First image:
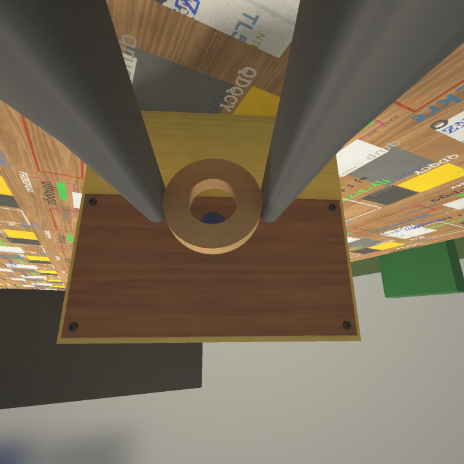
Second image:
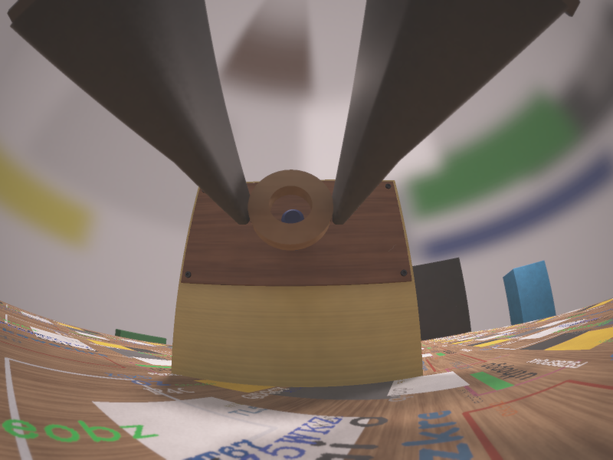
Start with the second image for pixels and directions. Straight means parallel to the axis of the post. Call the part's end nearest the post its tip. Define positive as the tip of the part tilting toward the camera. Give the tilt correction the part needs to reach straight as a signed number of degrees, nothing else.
3
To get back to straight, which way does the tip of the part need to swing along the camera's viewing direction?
Toward the camera
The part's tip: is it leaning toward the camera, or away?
away
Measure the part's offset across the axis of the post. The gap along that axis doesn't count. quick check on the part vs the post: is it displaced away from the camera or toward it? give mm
toward the camera, 2.7 mm
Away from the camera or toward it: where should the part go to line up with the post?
Away from it
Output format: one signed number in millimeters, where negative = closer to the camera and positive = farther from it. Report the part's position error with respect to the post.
-2.7
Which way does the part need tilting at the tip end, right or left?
Right
